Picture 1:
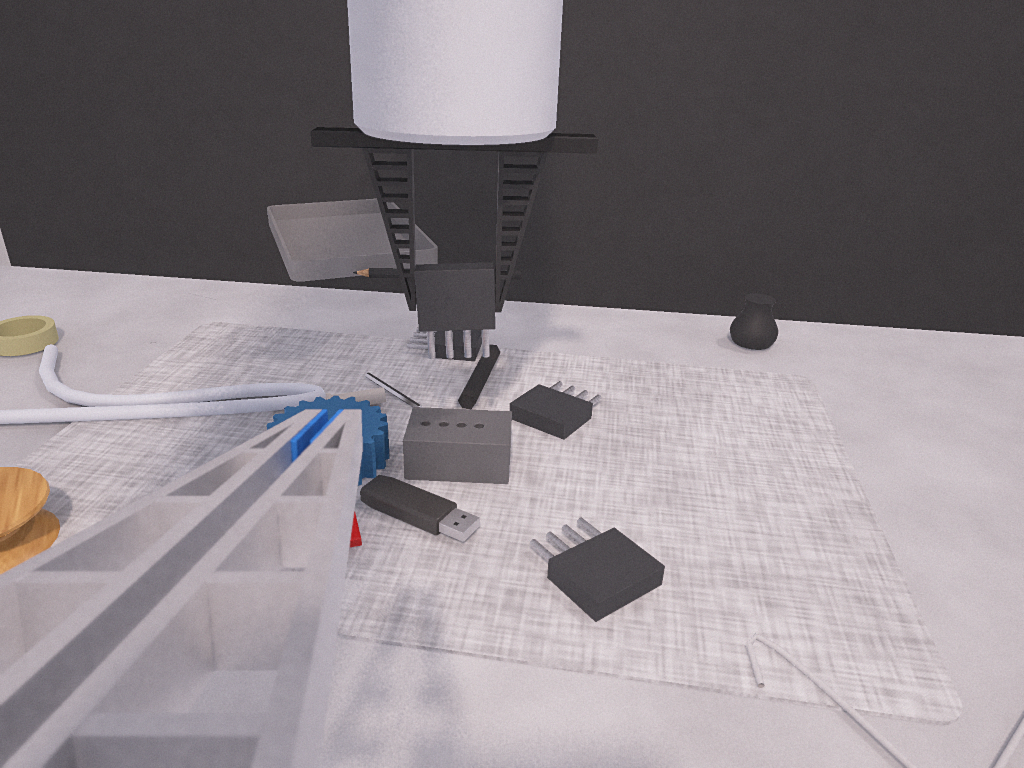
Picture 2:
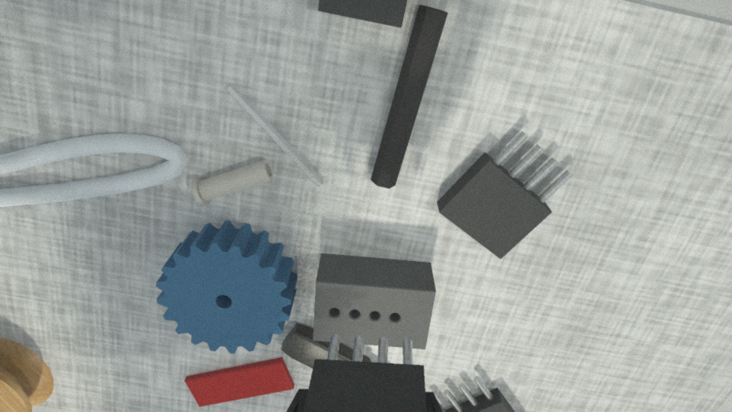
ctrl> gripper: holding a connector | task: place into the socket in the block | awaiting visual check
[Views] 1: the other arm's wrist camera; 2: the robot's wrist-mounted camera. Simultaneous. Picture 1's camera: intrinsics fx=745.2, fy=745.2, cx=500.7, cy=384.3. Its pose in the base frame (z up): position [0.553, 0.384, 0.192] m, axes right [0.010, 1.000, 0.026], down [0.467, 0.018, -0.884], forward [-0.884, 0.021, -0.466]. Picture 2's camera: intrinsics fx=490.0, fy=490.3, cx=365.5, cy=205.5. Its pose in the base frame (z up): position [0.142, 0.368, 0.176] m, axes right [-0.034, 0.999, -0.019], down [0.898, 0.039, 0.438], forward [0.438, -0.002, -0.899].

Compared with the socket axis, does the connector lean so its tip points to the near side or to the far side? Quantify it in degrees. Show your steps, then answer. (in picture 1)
Tip at [459, 356]
30 mm back along its center line: [455, 293]
If it were straight, that would be at [458, 293]
The difference has a component of 0.0 px to the far side
At about 0.84 px/mm, that's 0.0 / 0.84 = 0.0 mm
Its tail end leans asin(0.0 / 30) = 0° that way
Final answer: 0°
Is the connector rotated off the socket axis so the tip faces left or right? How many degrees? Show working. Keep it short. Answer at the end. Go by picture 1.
Tip at [459, 356]
30 mm back along its center line: [455, 293]
If it were straight, that would be at [458, 293]
The difference has a component of 3.2 px left
At about 2.35 px/mm, that's 3.2 / 2.35 = 1.4 mm
Its tail end leans asin(1.4 / 30) = 3° that way, so its tip points right
Final answer: right, 3°
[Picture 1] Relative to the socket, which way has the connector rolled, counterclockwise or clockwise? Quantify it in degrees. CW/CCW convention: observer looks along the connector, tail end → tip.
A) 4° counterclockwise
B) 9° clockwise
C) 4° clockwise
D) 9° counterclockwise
A
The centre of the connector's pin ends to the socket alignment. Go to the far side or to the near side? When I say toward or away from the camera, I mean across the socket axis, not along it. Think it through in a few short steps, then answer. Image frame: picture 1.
Picture 1: tip at [459, 356], socket at [452, 424]
Picture 2: tip at [371, 340], socket at [364, 315]
Let g be the gap along the axis, d the offset away from picture 1's camera, and s the offset to the right in picture 1
s ≈ 3.0 mm
In picture 1 it looks 29.9 mm out along the axis: 0.86 g + 0.51 d = 29.9
In picture 2 it looks 7.9 mm out along the axis: 0.62 g - 0.78 d - 0.03 s = 7.9
Solving: g = 27.8 mm, d = 11.8 mm
Final answer: near side
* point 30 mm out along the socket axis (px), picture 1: [452, 363]
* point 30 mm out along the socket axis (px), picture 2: [362, 371]
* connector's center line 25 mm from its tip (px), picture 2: [366, 399]
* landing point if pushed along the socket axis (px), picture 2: [372, 290]
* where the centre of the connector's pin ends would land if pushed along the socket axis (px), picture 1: [459, 410]
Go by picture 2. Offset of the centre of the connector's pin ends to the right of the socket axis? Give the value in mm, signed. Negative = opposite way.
2.6
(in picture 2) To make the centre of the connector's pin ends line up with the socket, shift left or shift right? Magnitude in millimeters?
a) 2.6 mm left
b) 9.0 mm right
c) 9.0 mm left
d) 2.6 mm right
a
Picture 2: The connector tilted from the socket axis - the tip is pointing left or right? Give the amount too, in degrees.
right, 3°
